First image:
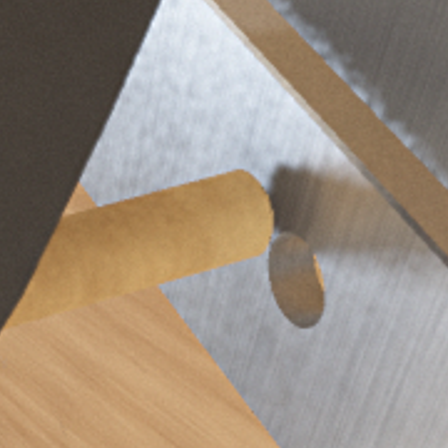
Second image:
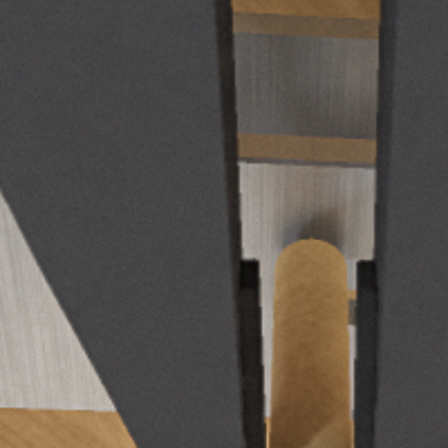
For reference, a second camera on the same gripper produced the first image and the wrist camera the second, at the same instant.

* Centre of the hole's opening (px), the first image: (295, 281)
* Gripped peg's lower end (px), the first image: (251, 211)
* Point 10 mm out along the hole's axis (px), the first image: (194, 312)
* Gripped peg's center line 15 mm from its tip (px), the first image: (94, 255)
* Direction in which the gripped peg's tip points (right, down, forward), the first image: [0.91, -0.30, 0.29]
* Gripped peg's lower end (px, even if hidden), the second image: (311, 268)
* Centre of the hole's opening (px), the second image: (358, 292)
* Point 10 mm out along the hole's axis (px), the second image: (360, 350)
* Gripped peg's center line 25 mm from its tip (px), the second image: (310, 426)
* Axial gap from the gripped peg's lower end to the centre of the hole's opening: 2 mm
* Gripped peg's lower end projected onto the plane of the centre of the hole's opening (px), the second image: (310, 255)
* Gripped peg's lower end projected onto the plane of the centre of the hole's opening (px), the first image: (274, 205)
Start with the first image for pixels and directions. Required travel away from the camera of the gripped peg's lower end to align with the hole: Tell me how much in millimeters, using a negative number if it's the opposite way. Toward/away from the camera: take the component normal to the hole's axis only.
0
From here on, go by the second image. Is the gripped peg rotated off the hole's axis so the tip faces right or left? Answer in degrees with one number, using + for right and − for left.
0
